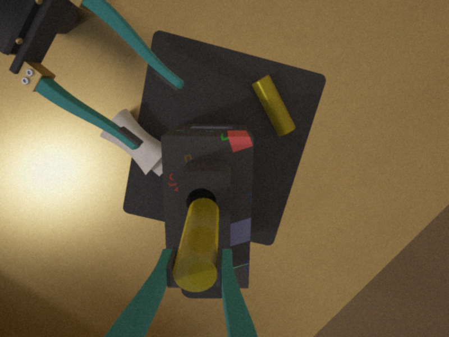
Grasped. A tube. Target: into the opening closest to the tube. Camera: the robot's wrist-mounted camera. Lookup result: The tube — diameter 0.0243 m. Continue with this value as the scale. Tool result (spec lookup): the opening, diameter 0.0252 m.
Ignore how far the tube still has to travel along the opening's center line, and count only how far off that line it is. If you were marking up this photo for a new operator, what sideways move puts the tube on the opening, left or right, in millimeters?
Left, 3.2 mm

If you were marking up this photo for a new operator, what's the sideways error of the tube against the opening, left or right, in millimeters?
Right, 3.2 mm

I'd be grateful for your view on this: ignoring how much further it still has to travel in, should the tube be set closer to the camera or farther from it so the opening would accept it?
closer

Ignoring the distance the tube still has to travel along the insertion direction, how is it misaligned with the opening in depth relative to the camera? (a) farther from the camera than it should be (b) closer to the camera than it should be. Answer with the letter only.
a

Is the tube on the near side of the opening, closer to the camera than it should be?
No

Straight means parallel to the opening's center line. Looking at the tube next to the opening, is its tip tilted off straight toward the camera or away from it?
Its tip is tilted off toward the camera.
